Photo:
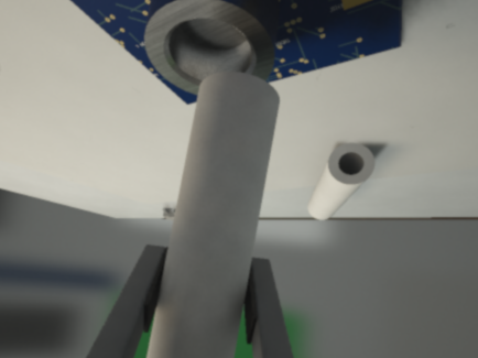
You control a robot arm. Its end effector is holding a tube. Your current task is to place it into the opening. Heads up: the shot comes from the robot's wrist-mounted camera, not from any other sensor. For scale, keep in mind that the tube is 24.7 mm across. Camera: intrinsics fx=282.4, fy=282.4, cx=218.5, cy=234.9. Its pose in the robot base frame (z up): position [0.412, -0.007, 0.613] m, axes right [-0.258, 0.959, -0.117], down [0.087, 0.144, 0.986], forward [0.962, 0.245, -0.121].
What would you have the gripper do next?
Swing the tube's back end 3.6° to the right and 4.1° nearer to the camera, pivoting on its tip. Shift the tube 10 mm to the left and 1 mm nearer to the camera. Then guide it straight in.

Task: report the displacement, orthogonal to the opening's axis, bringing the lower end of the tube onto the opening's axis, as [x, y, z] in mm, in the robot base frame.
[1.2, -10.3, 0.0]

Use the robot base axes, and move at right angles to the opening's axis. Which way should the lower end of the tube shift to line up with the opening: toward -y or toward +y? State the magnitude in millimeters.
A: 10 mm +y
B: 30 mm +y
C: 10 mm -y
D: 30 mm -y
C

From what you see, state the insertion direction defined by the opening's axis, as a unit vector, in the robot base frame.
[0.00, 0.00, -1.00]
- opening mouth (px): (209, 58)
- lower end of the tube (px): (239, 98)
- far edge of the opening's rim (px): (208, 85)
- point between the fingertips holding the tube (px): (206, 263)
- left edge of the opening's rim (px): (168, 52)
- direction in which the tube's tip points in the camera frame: [0.18, -0.98, 0.05]
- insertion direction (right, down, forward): [0.12, -0.99, 0.12]
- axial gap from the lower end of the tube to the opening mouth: 11 mm
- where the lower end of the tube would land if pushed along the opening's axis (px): (242, 66)
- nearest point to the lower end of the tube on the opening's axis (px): (205, 91)
